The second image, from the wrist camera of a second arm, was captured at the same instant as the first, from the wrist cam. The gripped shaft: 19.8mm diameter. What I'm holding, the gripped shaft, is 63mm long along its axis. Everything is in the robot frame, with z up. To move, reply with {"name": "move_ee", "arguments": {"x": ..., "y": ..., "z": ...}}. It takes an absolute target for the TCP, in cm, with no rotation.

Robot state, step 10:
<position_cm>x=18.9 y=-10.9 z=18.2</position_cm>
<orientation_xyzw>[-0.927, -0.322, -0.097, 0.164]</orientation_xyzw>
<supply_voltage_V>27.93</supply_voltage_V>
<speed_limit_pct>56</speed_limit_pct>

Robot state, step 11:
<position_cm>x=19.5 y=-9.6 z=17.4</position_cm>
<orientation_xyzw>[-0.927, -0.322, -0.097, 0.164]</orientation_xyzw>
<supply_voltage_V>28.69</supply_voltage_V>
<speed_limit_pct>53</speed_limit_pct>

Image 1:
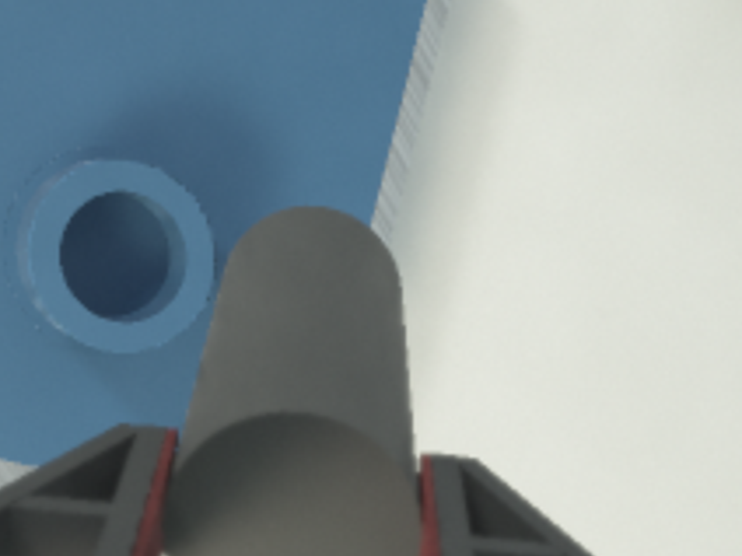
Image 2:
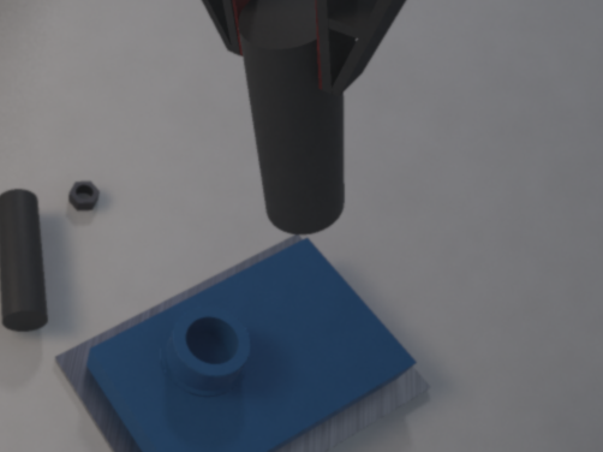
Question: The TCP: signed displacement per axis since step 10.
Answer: x=0.6 y=1.3 z=-0.8
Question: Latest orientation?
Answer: [-0.927, -0.322, -0.097, 0.164]
